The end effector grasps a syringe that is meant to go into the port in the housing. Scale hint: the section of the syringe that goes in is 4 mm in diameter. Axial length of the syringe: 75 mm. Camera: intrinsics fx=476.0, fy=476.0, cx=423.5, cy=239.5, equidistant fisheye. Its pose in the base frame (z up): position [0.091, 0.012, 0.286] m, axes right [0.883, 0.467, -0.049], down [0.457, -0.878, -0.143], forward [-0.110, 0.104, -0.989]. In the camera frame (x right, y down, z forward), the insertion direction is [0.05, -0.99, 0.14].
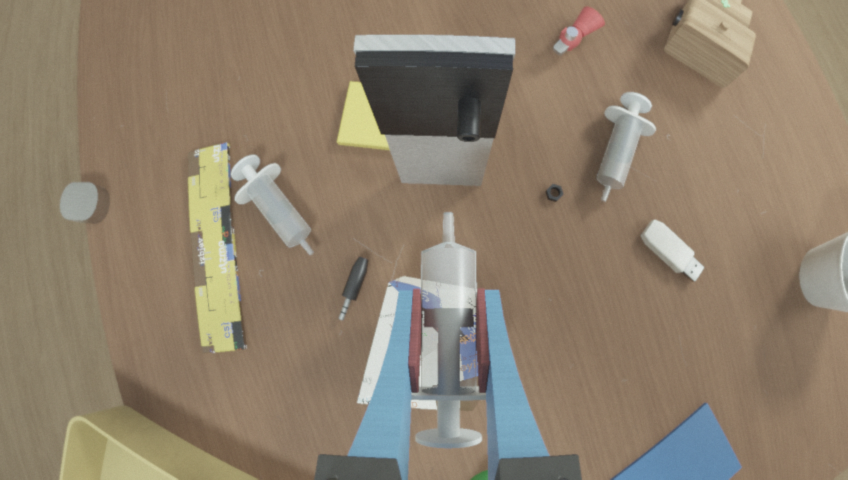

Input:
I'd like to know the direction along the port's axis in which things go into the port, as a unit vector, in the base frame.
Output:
[-0.42, 0.91, 0.00]
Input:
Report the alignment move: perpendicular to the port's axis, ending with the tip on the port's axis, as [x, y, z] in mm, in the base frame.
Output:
[5.4, 2.5, 2.4]
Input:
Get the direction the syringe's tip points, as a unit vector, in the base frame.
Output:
[-0.47, 0.88, -0.02]
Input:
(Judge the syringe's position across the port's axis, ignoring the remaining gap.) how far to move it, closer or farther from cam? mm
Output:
closer, 2 mm
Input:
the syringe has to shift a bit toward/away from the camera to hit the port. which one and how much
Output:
toward, 2 mm
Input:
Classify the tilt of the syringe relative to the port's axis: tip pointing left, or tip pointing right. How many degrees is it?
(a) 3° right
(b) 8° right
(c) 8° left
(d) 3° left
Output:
d
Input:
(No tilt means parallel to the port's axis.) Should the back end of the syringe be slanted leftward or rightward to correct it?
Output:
It should be slanted leftward.
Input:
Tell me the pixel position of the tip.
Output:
[448, 213]
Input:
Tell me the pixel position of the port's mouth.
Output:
[468, 138]
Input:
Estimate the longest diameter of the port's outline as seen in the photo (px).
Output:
13 px
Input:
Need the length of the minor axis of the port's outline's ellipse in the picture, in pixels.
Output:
4 px
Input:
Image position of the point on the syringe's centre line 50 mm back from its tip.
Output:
[448, 366]
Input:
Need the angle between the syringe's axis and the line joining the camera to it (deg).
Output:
77°
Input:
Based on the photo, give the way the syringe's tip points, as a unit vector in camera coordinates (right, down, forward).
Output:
[0.00, -0.99, 0.16]
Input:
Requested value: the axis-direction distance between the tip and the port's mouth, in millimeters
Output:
26 mm
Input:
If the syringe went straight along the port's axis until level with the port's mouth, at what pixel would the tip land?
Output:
[451, 140]
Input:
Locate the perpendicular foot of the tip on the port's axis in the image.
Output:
[466, 212]
